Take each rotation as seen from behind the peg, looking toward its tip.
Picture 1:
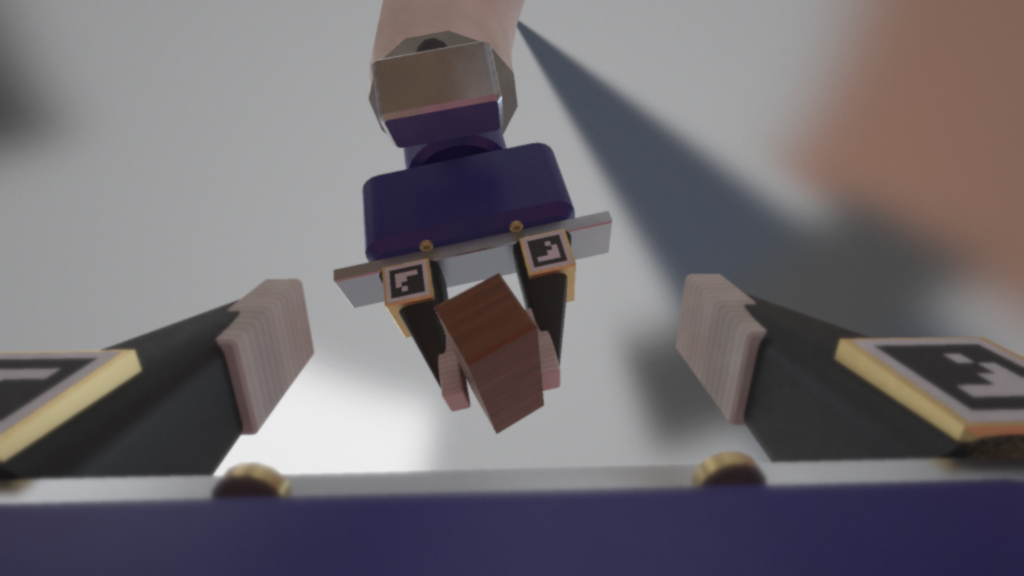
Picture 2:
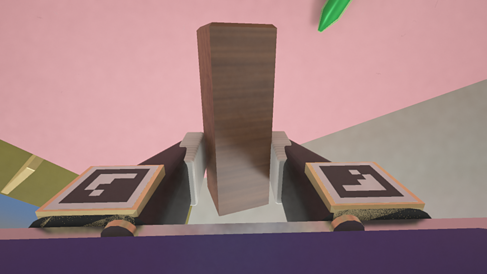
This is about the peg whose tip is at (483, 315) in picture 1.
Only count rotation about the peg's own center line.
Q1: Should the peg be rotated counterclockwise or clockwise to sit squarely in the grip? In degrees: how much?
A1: counterclockwise, 19°
